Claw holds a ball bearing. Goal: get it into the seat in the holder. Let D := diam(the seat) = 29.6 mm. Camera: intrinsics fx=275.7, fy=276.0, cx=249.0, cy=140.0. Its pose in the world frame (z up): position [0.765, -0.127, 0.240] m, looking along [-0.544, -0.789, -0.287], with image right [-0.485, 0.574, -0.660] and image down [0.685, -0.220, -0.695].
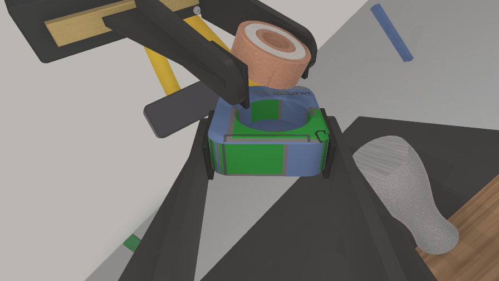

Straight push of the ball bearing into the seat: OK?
No. Tilt the ball bearing's back end 22 degrees left and 10 degrees to the far side, pivoting on its leading end. Move the ball bearing 4 mm right and 7 mm to the near side. Then push it straight in.
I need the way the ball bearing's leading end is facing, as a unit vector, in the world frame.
[0.27, -0.86, -0.43]
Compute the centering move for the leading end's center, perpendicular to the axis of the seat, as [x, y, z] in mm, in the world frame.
[4.4, 6.0, -3.1]
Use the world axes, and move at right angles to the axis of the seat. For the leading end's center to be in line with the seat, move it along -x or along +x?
+x
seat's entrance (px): [273, 111]
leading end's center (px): [264, 66]
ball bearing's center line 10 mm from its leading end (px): [274, 43]
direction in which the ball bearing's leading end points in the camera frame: [-0.34, 0.68, 0.66]
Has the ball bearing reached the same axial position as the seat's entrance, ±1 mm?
no
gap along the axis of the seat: 17 mm
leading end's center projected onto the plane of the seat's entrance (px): [264, 104]
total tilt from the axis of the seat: 24 degrees
